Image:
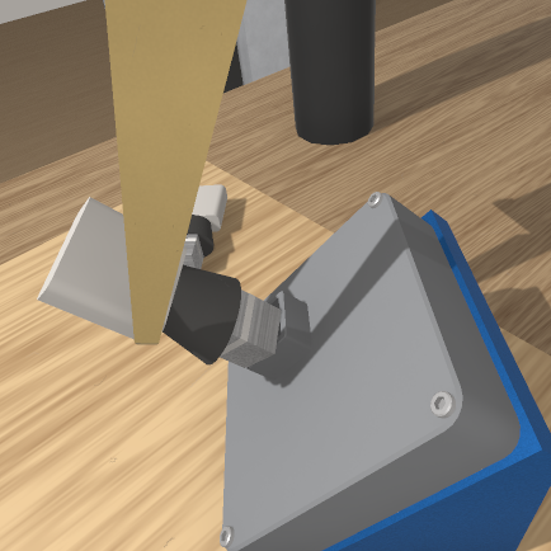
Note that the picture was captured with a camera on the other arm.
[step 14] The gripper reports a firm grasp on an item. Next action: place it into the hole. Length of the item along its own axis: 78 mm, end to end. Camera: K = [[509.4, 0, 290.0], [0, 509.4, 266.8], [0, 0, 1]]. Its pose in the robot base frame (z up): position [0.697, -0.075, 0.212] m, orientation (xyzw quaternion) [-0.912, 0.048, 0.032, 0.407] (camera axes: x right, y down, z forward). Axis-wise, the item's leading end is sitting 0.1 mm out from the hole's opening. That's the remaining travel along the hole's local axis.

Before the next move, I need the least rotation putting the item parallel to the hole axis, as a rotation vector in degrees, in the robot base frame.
[0, 0, 0]
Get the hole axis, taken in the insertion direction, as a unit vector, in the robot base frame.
[0.71, 0.00, -0.70]
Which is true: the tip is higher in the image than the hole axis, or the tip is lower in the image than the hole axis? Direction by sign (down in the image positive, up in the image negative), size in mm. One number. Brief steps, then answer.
Tip at (264, 339), hole at (264, 329)
Gap along the axis ≈ 0.1 mm
Pushed straight in, it lands at (264, 339)
Its miss has a component of 9.6 px down in the image
Scale that way ≈ 2.61 px/mm
Offset = 9.6 / 2.61 = 3.7 mm
Answer: 3.7
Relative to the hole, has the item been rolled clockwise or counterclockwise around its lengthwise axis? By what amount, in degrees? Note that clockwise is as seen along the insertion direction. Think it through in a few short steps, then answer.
Across its tip, its midline runs from (260, 360) to (267, 319)
Matched to the hole, that would run from (264, 358) to (263, 322)
So it's rolled about 16° clockwise
Answer: 16° clockwise
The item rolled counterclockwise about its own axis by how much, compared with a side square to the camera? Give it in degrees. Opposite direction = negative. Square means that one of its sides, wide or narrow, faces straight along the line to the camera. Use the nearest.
32
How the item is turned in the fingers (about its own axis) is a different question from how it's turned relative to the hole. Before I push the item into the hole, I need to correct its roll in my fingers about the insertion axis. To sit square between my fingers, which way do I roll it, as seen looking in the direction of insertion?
Counterclockwise
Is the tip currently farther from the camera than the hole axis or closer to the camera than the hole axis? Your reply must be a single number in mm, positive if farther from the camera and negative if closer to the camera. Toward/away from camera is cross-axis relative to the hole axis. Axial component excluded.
-3.7
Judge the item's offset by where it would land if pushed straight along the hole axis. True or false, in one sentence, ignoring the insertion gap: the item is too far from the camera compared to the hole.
False, it is not too far from the camera.
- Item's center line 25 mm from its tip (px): (208, 313)
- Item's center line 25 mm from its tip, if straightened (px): (208, 313)
